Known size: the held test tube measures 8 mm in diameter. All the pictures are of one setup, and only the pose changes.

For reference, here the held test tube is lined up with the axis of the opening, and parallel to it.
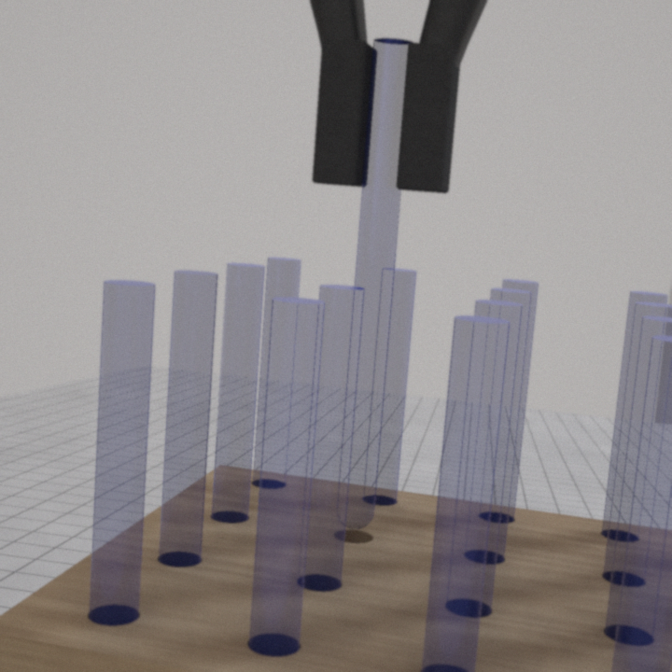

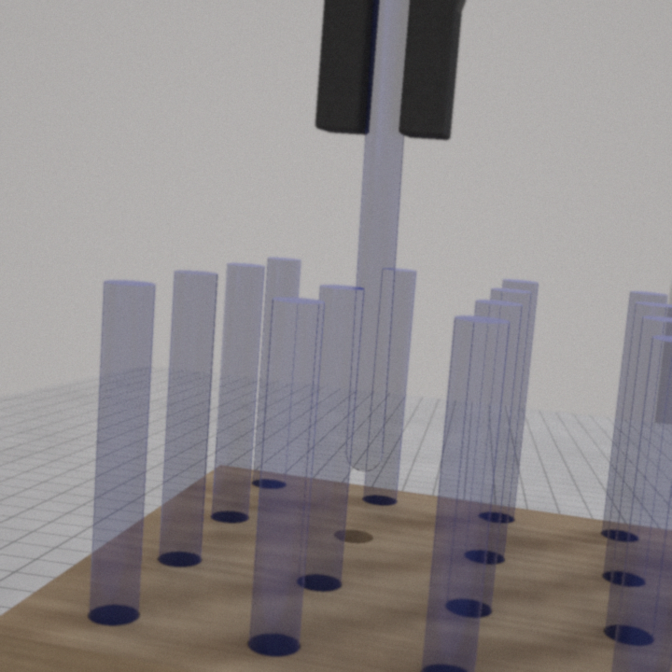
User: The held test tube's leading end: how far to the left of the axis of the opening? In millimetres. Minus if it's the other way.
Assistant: -1
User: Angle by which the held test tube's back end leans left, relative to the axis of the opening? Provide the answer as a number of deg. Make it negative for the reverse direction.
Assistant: 1
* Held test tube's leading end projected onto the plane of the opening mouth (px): (358, 527)
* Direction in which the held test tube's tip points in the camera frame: [-0.06, 0.98, 0.17]

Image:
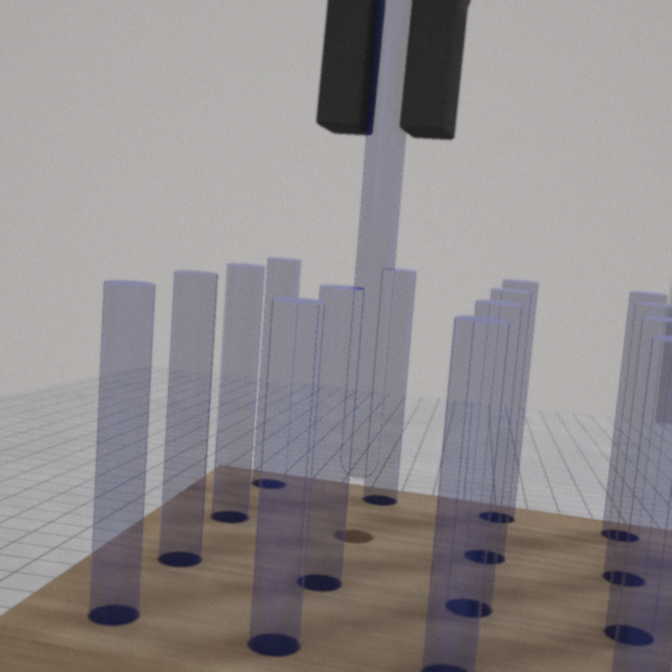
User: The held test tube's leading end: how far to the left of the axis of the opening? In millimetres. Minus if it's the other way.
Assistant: 0
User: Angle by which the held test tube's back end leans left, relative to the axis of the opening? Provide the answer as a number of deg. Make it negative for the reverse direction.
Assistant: 0
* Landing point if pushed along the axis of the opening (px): (353, 536)
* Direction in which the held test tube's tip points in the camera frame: [-0.08, 0.99, 0.14]

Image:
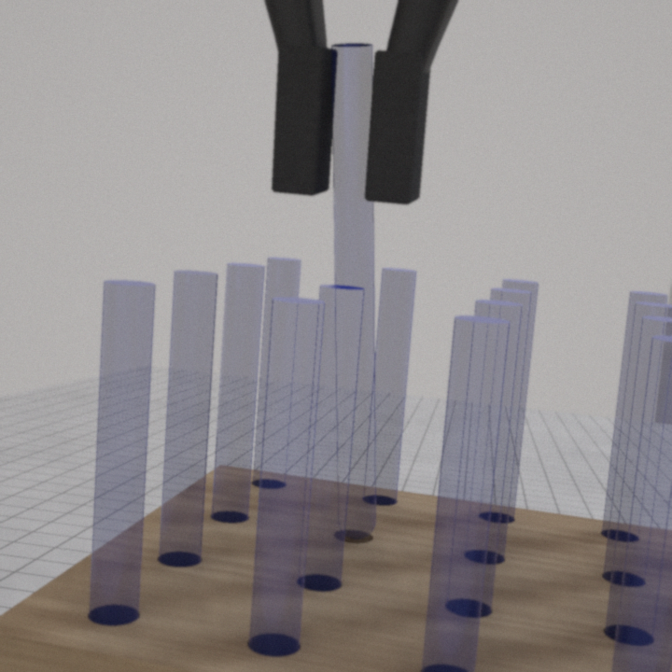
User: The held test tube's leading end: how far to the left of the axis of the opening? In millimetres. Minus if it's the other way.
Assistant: -1
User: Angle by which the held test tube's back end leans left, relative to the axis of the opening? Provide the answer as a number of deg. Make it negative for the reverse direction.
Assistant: 5
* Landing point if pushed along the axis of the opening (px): (357, 538)
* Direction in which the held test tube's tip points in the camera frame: [0.01, 0.98, 0.18]

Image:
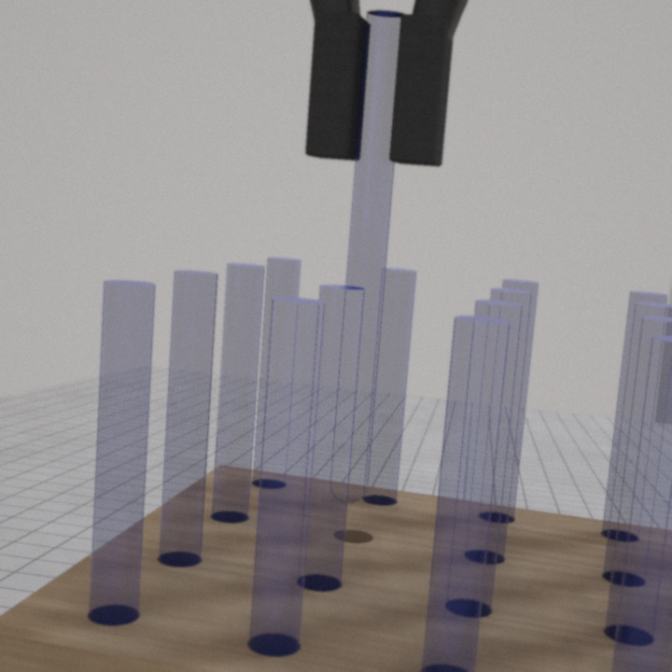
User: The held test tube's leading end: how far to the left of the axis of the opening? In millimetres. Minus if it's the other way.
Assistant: 2
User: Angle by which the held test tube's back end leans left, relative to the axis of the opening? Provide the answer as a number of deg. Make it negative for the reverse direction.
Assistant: 0
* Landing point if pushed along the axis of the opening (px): (344, 534)
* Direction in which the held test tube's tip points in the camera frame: [-0.08, 0.99, 0.14]

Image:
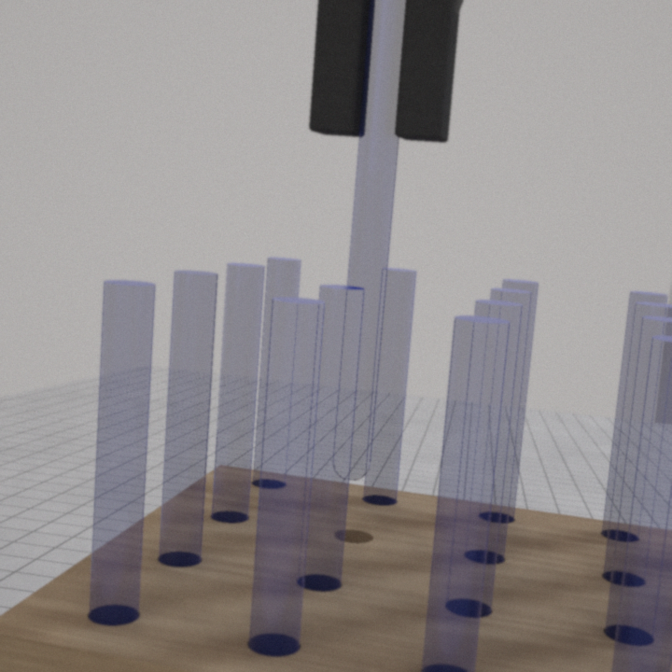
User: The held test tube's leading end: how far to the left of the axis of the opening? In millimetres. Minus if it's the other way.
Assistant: 2
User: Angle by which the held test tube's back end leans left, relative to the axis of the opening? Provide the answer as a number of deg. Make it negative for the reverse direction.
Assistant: 0
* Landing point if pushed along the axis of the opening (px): (345, 533)
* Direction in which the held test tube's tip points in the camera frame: [-0.08, 0.98, 0.18]

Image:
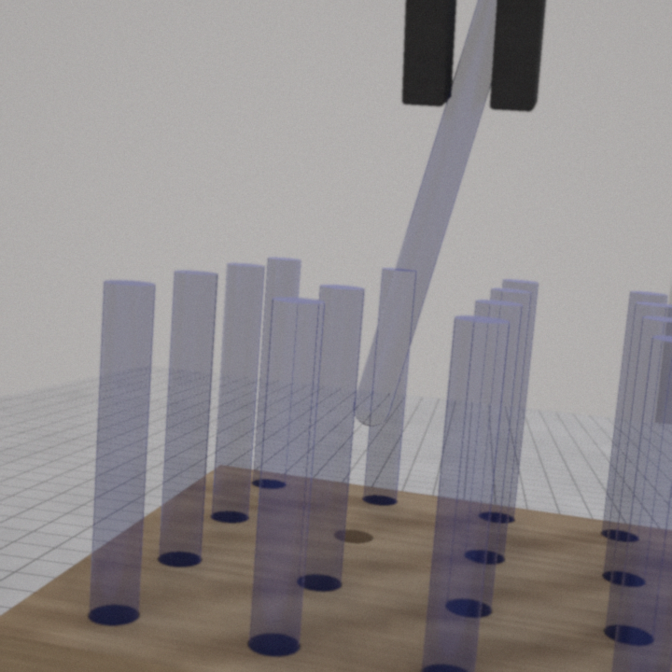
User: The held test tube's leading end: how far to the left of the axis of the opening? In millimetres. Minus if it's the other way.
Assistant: -1
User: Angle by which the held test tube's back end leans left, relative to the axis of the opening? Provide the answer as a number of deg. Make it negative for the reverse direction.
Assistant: -12
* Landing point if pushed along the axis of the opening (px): (357, 529)
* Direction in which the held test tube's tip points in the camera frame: [-0.29, 0.96, 0.01]

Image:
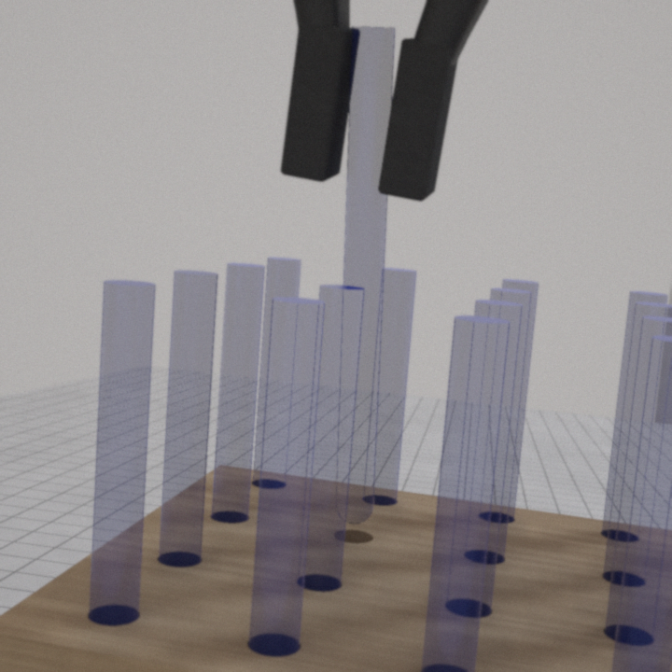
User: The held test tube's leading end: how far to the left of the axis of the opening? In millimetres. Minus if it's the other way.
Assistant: 0
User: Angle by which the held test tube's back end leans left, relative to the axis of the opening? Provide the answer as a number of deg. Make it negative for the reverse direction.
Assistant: 2
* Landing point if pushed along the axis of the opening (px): (352, 536)
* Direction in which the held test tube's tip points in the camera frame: [-0.03, 0.96, 0.28]
